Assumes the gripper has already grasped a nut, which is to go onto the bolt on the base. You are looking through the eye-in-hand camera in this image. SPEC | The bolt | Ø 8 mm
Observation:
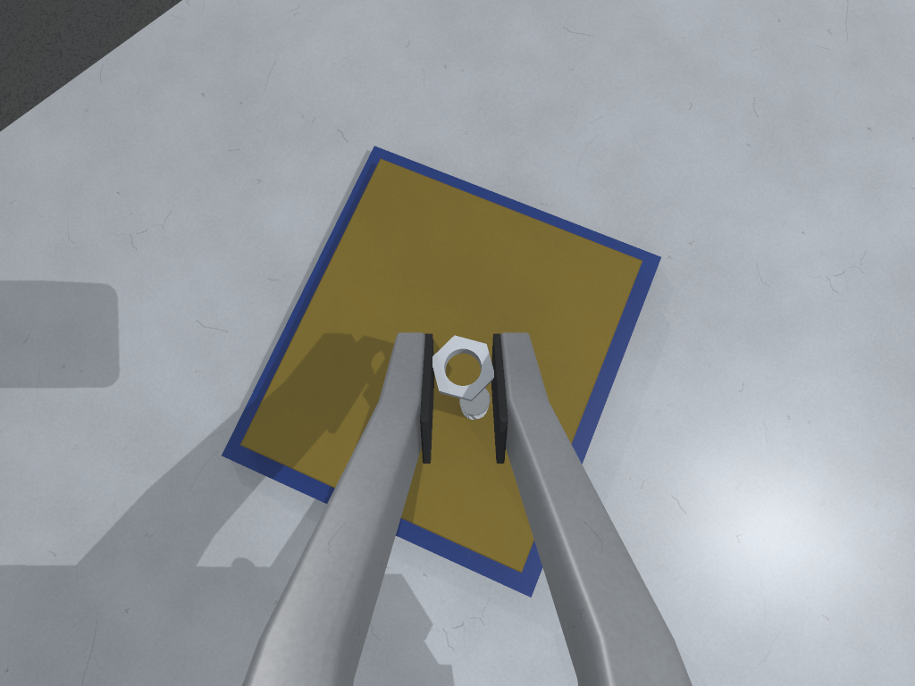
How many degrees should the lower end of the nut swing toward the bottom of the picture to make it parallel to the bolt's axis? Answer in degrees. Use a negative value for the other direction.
1
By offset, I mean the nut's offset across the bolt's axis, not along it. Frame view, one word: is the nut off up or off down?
up
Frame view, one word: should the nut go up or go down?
down
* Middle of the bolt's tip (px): [474, 399]
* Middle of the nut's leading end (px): [463, 370]
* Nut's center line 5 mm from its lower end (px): [463, 368]
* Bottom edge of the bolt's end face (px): [474, 414]
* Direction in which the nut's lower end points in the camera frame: [0.02, 0.17, 0.99]
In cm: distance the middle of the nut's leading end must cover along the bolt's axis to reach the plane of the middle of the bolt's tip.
Unclear when looking along the axis: about 1.00 to 2.50 cm. A side view would help.
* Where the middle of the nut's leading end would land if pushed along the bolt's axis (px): [463, 378]
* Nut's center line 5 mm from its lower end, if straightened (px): [462, 367]
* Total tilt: 1°
